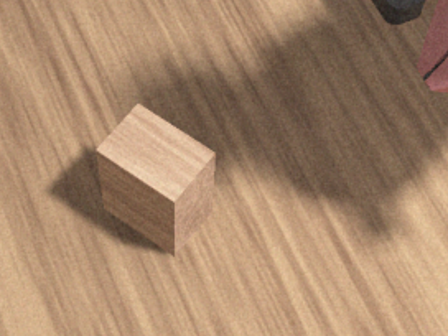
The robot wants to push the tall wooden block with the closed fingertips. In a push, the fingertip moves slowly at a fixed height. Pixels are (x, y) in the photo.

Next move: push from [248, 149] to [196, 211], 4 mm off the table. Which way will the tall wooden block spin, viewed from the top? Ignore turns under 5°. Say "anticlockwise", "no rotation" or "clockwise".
clockwise
